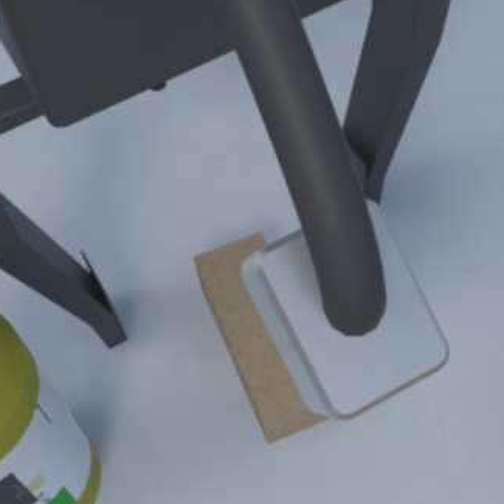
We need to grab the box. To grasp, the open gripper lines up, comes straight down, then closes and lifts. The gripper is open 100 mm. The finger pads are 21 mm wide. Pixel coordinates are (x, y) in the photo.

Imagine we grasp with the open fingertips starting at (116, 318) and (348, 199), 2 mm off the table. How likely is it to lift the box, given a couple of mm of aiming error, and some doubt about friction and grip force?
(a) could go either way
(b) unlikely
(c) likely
a
